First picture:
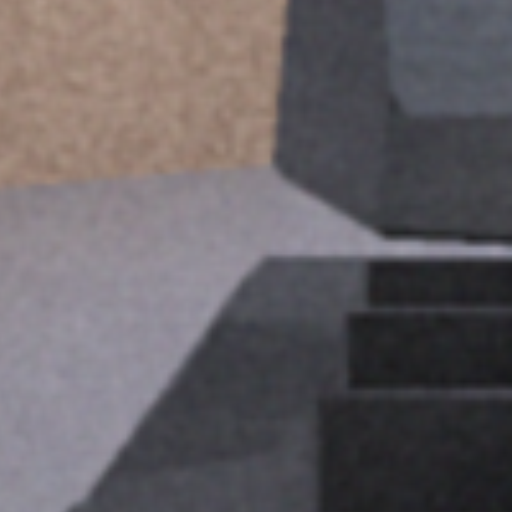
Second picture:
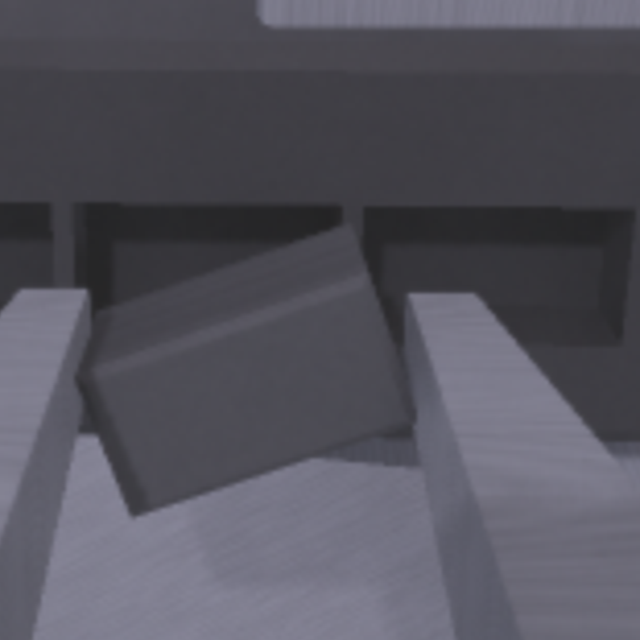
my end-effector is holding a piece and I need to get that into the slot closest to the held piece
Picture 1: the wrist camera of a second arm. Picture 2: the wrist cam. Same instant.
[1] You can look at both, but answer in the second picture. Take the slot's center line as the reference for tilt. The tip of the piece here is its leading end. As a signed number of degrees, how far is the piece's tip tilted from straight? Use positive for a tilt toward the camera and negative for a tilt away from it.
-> -7°
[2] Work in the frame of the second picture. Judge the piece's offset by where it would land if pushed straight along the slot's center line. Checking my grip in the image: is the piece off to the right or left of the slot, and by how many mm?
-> Right, 4.1 mm
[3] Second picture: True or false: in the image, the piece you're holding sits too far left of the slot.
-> False
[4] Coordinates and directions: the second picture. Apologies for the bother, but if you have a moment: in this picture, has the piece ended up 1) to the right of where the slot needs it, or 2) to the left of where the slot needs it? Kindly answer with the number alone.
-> 1
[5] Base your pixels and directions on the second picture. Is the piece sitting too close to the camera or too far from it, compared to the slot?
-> Too far
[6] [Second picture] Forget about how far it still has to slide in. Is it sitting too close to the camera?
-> No
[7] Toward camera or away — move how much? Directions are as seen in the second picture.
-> 1.6 mm toward the camera.
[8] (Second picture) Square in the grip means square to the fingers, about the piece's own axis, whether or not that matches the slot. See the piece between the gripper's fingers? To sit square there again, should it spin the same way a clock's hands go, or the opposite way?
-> It should spin the same way as a clock's hands, by 20°.
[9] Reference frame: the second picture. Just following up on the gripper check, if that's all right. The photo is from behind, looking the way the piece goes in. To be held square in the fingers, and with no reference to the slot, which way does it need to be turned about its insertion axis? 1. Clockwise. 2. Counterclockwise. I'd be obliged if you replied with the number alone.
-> 1
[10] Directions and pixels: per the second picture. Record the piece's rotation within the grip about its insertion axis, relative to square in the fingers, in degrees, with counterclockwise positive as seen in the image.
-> +20°
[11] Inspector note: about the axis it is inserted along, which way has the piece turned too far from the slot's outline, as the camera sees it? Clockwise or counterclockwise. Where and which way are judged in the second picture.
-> counterclockwise
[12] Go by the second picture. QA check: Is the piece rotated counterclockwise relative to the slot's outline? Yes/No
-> Yes
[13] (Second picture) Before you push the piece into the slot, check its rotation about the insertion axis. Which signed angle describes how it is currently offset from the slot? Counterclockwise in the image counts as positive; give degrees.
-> +20°
